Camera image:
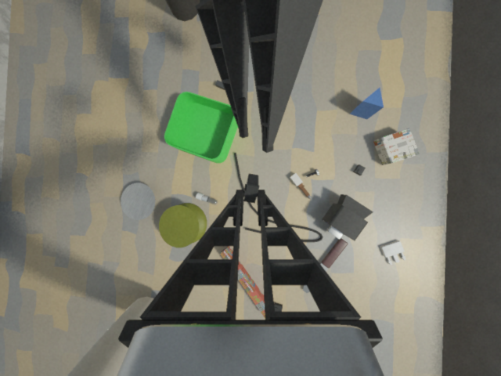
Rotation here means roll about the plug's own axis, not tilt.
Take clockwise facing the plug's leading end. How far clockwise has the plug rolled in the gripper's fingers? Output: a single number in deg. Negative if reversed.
-11
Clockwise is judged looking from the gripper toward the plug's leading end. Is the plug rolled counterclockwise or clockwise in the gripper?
Clockwise
